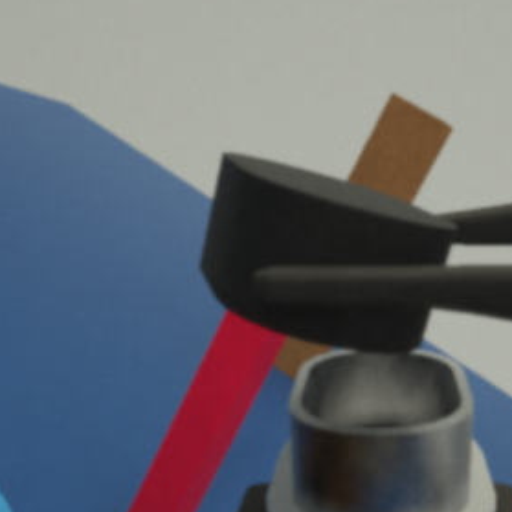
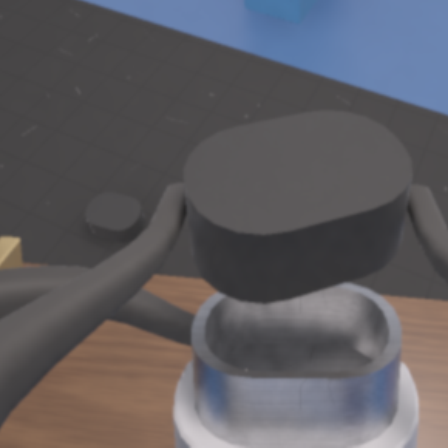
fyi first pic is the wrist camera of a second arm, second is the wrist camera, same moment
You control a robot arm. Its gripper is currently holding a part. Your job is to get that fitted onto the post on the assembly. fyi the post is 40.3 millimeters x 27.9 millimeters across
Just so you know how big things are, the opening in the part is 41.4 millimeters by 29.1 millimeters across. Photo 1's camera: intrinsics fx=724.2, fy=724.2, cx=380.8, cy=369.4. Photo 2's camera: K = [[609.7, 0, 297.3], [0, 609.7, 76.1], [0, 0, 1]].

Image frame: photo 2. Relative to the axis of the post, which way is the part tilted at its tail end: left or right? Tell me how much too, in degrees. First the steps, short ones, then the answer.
Leading end at (297, 231)
10 mm back along its center line: (298, 194)
If it were straight, that would be at (297, 187)
The difference has a component of 0.9 px right
At about 5.01 px/mm, that's 0.9 / 5.01 = 0.2 mm
Its tail end leans asin(0.2 / 10) = 1° that way, so its leading end points left
=> right, 1 degree
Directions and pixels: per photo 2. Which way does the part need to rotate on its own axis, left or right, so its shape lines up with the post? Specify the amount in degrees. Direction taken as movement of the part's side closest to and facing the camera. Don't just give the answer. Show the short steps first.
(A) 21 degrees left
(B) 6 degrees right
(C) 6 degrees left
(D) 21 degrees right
Across its leading end, its midline runs from (193, 259) to (390, 206)
Matched to the post, that would run from (191, 228) to (402, 233)
So it's rolled about 21° right
=> A
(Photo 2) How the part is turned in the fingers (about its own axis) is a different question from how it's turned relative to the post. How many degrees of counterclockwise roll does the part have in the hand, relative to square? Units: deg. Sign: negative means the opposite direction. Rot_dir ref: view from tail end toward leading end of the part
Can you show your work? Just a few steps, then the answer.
Across its leading end, its midline runs from (193, 259) to (390, 206)
Square in the fingers, that would run from (191, 229) to (402, 233)
So it's rolled about 21° counterclockwise
=> 21
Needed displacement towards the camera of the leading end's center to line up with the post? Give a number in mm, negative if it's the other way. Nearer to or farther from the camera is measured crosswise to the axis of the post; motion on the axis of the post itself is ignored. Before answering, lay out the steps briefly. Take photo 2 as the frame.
Photo 2: leading end at (297, 231), post at (296, 324)
Photo 1: leading end at (306, 301), post at (381, 384)
Let g be the gap along the axis, d the offset away from photo 2's camera, and s the offset to the right in photo 2
s ≈ 0.0 mm
In photo 2 it looks 17.8 mm out along the axis: 0.79 g + 0.62 d = 17.8
In photo 1 it looks -11.6 mm across the axis (right is positive): -1.0 d = -11.6
Solving: g = 13.4 mm, d = 11.6 mm
=> 11.6
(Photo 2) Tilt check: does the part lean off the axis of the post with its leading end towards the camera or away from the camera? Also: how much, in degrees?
away, 16 degrees
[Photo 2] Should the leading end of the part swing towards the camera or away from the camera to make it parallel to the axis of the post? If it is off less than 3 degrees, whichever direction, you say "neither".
towards
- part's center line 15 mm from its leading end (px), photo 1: (330, 206)
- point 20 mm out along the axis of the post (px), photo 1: (381, 260)
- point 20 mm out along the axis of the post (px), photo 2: (297, 232)
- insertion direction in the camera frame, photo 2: [-0.01, 0.96, 0.27]
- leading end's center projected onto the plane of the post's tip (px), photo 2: (296, 288)
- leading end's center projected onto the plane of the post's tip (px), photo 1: (309, 384)
